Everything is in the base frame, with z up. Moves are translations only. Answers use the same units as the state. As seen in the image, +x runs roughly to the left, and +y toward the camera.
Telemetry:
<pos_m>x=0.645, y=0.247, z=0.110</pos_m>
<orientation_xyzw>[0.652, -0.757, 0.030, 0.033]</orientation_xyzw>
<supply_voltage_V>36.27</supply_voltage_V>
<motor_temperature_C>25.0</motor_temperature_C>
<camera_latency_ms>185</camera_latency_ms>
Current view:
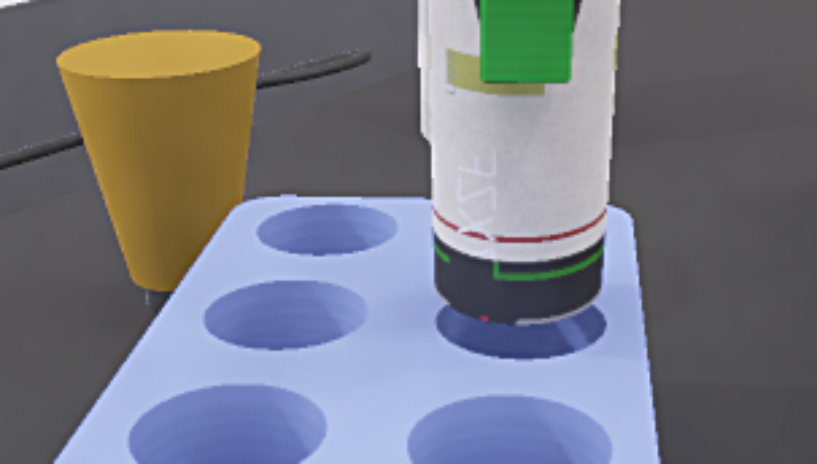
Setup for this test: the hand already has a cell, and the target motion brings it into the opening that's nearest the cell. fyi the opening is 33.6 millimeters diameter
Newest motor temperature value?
25.0 C

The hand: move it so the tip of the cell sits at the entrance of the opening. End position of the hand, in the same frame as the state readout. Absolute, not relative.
x=0.645, y=0.250, z=0.103
